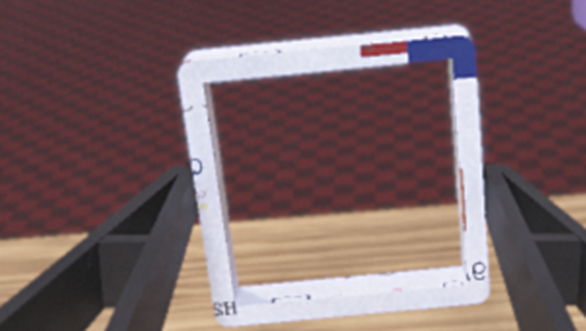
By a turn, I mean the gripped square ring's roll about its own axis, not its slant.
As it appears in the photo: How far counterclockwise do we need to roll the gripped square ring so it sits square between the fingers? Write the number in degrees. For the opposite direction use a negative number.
-5

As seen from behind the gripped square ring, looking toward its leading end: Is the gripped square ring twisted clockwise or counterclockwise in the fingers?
Counterclockwise
